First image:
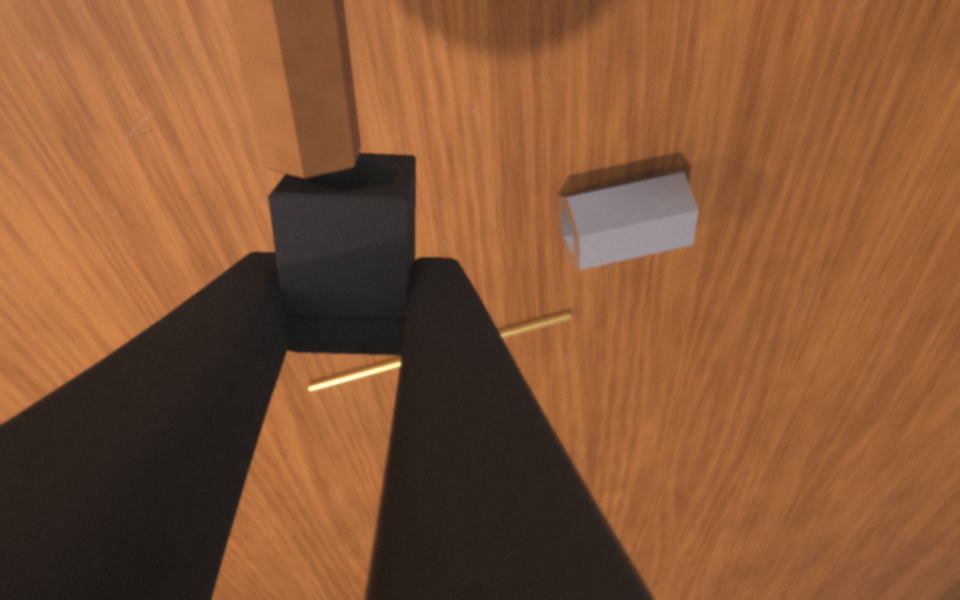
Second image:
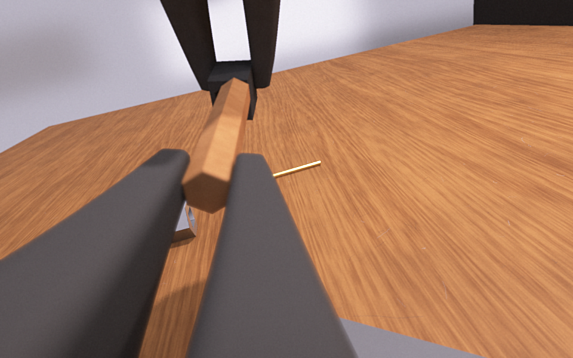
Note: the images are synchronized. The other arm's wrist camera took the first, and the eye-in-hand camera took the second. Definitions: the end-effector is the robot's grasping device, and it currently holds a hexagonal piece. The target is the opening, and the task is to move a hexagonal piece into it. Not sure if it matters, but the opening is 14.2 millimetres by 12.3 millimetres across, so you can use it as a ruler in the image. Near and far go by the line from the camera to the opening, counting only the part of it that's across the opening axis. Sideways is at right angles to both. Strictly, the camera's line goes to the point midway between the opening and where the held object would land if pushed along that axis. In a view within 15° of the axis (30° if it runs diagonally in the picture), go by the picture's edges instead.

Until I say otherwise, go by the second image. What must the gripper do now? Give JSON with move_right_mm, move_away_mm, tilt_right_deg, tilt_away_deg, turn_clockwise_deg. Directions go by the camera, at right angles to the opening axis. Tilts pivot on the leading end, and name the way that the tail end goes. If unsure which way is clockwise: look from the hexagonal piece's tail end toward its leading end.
{"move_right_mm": -0.9, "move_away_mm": 6.0, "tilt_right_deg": -1, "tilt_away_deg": 6, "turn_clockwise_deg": 1}
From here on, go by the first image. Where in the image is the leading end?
[314, 159]
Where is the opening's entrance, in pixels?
[349, 171]
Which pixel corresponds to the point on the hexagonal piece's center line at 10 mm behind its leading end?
[300, 75]
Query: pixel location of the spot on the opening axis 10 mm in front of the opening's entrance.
[345, 94]
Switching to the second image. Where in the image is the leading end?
[236, 92]
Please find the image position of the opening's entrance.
[230, 101]
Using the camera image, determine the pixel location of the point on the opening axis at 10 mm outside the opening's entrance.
[227, 112]
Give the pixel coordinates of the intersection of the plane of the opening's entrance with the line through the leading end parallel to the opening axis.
[237, 89]
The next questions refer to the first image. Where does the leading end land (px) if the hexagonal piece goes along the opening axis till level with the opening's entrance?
[316, 182]
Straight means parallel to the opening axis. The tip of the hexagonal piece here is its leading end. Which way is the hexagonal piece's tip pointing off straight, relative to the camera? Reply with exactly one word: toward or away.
away
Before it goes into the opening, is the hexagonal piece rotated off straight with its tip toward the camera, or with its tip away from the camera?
It's rotated with its tip away from the camera.
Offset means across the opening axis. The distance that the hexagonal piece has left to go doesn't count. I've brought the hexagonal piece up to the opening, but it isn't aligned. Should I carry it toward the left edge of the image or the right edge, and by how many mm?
The right edge, 4.3 mm
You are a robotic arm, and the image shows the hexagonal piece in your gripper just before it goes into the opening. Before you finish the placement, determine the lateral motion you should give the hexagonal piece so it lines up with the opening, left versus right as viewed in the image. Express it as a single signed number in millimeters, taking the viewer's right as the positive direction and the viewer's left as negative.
+4.3 mm
